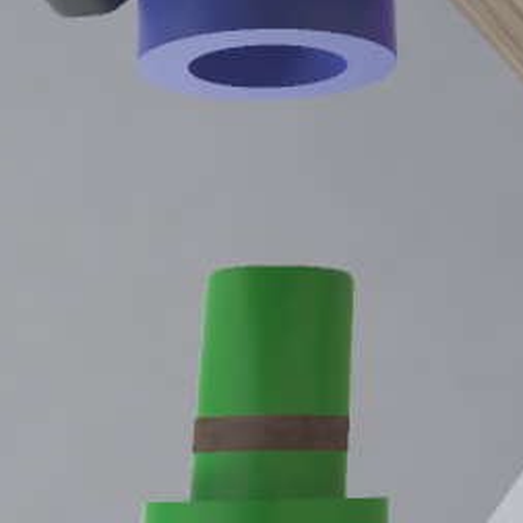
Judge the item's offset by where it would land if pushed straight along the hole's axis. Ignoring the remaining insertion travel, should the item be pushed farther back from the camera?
Yes.
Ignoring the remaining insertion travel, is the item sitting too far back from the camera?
No.
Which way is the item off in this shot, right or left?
It's off to the right.
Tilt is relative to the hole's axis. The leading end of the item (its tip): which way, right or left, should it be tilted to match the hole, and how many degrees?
Left, 3°
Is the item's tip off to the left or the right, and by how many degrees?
The right, 3°
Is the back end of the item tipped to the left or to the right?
left
